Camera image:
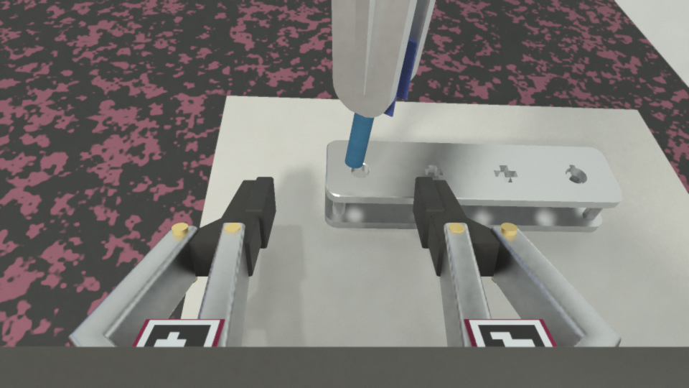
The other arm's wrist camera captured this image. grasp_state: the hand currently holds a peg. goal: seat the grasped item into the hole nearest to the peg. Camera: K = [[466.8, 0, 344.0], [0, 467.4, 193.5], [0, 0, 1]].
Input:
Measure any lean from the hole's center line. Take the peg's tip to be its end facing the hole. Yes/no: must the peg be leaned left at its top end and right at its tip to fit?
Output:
yes
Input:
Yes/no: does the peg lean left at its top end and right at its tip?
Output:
no
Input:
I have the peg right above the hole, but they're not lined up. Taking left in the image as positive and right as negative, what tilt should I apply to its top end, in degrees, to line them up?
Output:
4°
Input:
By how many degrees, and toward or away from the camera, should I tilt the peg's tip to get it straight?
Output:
7 degrees, away from the camera.
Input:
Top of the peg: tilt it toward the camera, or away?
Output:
Toward
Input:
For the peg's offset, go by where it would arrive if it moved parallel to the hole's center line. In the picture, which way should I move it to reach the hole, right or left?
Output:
right
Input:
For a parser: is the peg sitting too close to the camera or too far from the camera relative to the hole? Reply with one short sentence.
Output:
It is too close to the camera.
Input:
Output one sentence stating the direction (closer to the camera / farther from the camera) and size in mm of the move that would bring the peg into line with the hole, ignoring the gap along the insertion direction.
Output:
Move it 7.1 mm farther from the camera.
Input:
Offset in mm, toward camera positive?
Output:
7.1 mm
